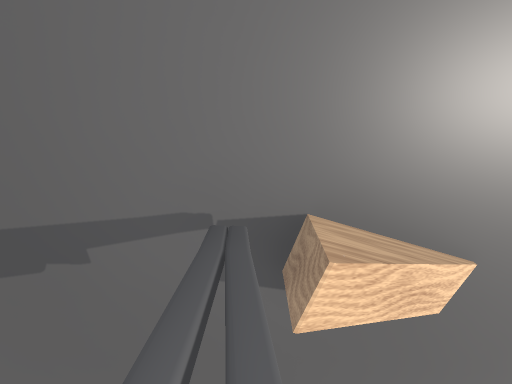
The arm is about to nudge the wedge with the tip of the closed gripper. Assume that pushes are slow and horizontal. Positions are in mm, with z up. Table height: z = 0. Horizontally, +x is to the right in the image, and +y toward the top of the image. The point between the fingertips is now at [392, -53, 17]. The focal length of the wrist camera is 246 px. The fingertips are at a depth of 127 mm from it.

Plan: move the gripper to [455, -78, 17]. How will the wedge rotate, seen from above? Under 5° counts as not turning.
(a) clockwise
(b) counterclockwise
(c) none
c

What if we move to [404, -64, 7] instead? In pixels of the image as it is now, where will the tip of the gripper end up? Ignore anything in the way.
[252, 242]

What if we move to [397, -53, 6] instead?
[240, 223]
